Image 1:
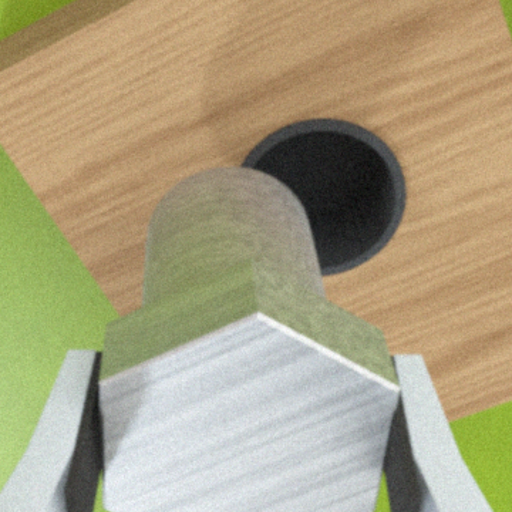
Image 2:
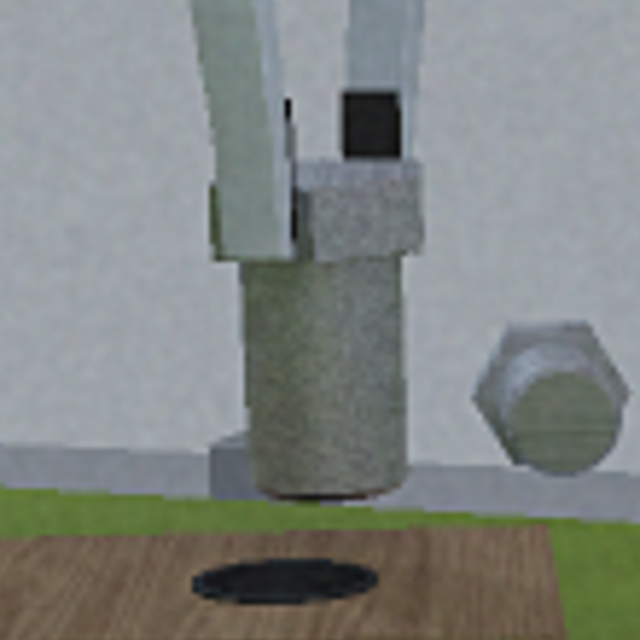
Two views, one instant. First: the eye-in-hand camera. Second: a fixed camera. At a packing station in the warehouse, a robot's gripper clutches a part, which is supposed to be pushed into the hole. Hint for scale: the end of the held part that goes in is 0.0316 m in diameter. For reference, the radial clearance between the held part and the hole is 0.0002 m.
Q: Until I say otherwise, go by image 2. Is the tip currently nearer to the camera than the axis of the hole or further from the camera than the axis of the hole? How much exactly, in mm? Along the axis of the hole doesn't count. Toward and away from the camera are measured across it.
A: 16.0 mm further
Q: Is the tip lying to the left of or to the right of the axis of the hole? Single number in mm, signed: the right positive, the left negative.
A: 9.5
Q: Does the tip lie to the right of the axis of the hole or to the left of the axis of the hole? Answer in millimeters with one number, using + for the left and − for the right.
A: -9.5
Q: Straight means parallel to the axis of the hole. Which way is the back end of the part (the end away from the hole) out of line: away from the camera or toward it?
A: Toward it
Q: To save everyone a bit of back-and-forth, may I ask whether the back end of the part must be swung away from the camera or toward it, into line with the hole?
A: Away
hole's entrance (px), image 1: [318, 203]
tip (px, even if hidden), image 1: [228, 237]
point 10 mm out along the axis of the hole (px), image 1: [322, 226]
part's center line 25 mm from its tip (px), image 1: [233, 307]
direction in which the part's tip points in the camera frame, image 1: [-0.04, -0.57, 0.82]
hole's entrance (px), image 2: [283, 578]
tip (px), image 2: [329, 486]
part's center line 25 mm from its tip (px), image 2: [324, 362]
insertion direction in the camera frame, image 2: [0.05, 0.98, 0.19]
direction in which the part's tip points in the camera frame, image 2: [0.06, 0.97, 0.24]
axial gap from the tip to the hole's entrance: 14.8 mm
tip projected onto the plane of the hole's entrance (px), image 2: [331, 559]
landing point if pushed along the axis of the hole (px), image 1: [228, 201]
